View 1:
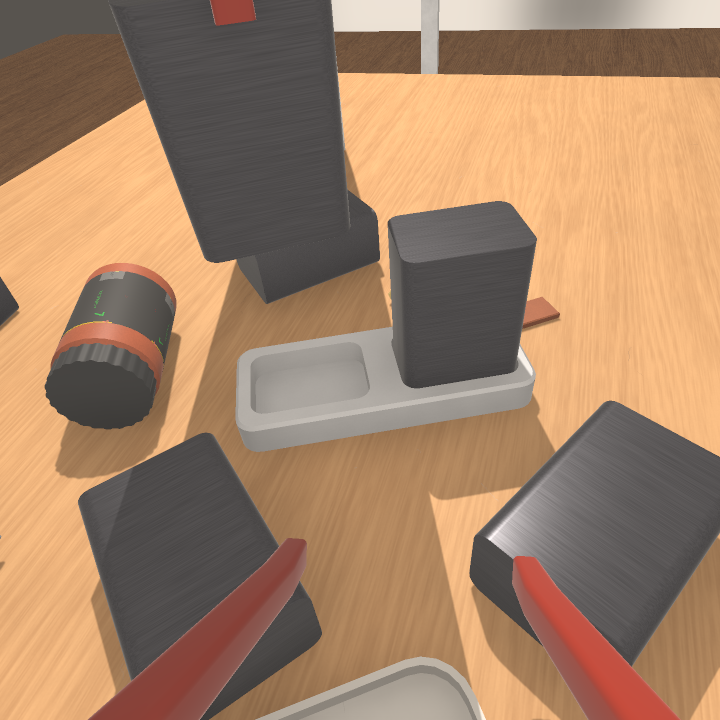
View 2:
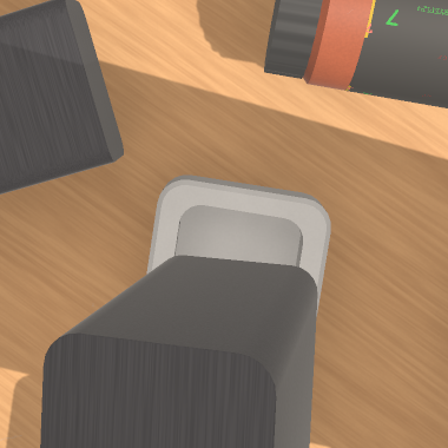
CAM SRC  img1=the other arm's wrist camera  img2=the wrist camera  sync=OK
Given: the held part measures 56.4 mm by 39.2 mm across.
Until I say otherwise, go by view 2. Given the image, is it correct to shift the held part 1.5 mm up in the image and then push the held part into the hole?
No. That move goes the wrong way. Tilt the held part's rear end 9° right, pivoting on its leading end. Roll it 6° clockwise, as seen from its rear end. Move the held part 1.5 mm down in the image. Then guide it straight in.
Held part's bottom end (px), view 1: (271, 217)
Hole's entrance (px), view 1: (308, 375)
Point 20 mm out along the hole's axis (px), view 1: (302, 346)
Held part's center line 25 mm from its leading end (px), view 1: (259, 160)
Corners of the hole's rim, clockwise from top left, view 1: (250, 357), (359, 340), (372, 396), (250, 416)
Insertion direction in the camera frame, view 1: [0.08, 0.72, 0.69]
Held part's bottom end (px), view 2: (231, 372)
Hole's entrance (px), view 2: (230, 296)
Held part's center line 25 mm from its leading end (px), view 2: (213, 403)
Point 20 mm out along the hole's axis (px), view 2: (230, 311)
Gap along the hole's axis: 88.2 mm
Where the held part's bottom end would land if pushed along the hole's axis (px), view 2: (231, 292)
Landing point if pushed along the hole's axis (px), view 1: (305, 376)
